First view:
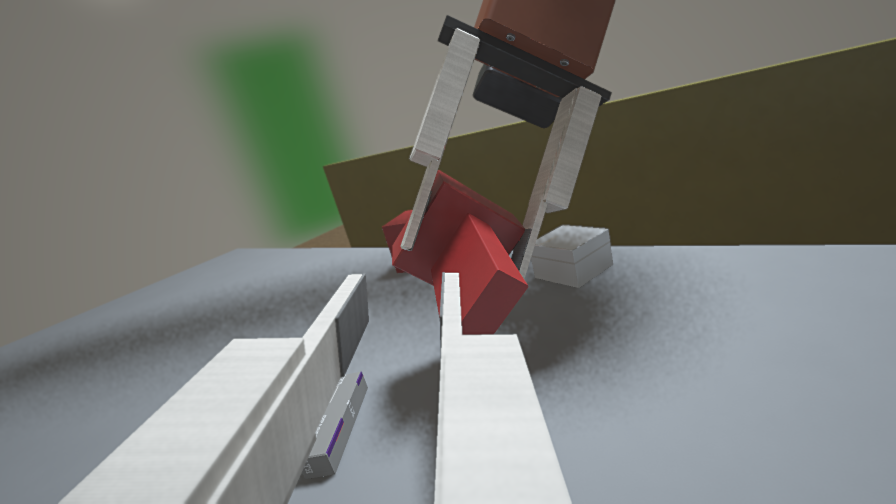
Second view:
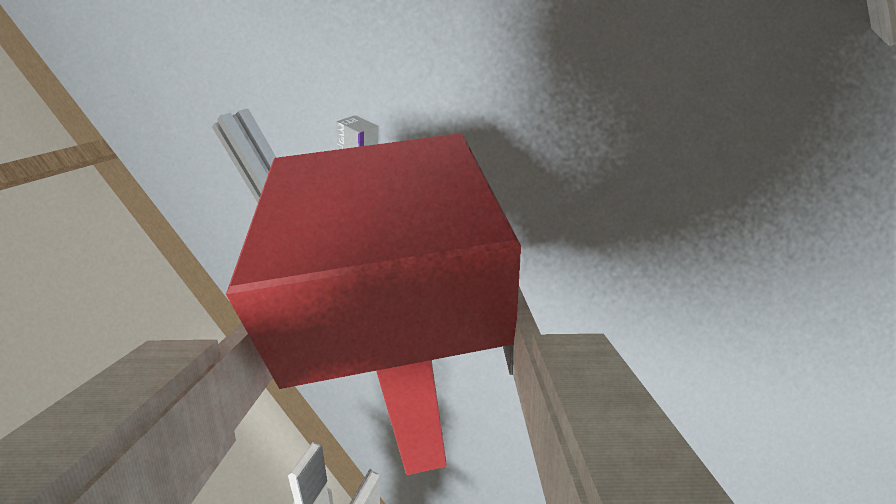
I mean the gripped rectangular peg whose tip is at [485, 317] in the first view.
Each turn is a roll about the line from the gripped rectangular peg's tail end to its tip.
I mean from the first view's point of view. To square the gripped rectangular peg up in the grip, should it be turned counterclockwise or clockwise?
counterclockwise
